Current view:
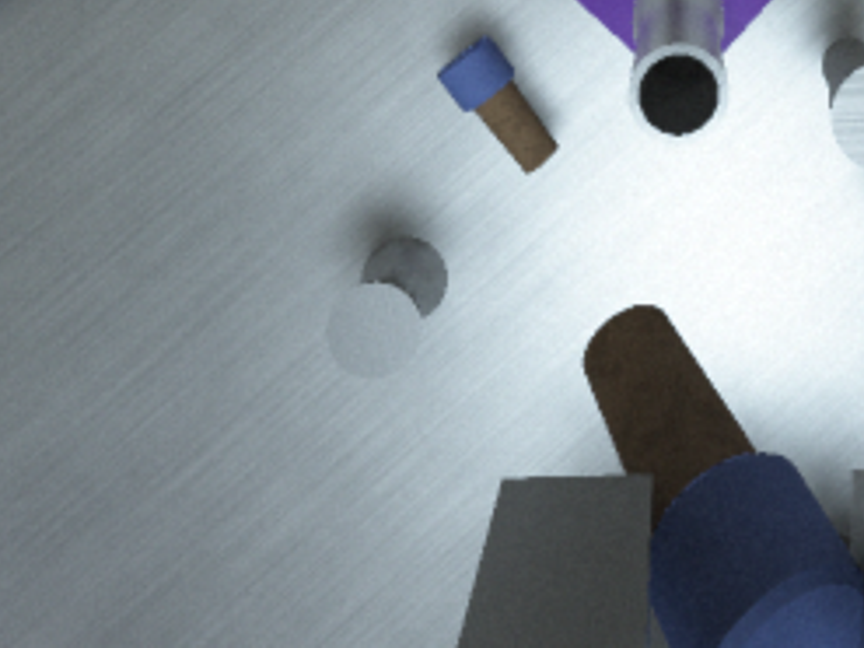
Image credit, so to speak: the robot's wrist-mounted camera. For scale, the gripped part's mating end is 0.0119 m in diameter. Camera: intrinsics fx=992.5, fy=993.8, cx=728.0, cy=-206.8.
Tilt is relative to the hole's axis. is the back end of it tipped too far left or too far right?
right
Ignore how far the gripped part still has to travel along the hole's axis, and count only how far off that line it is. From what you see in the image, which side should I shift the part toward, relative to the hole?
The right
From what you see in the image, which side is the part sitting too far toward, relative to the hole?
The left
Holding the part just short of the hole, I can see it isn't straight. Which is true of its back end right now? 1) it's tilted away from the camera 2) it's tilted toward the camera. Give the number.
1
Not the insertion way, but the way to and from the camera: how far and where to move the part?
16.2 mm closer to the camera
